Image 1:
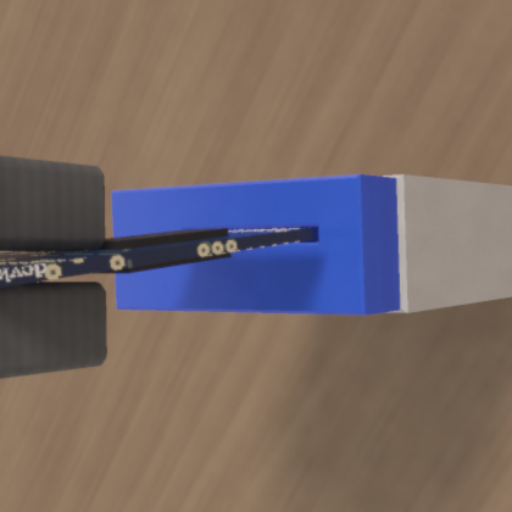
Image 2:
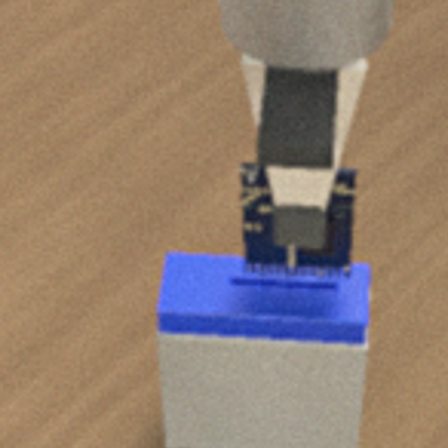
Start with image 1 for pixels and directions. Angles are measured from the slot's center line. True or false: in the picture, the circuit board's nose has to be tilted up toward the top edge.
False

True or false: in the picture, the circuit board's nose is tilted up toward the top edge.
True

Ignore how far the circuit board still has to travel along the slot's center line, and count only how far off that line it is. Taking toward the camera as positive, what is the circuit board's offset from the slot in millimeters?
3.2 mm

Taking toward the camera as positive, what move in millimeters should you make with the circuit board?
-3.2 mm

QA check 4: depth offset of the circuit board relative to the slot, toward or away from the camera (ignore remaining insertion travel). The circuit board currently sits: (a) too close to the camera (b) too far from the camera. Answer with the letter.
a
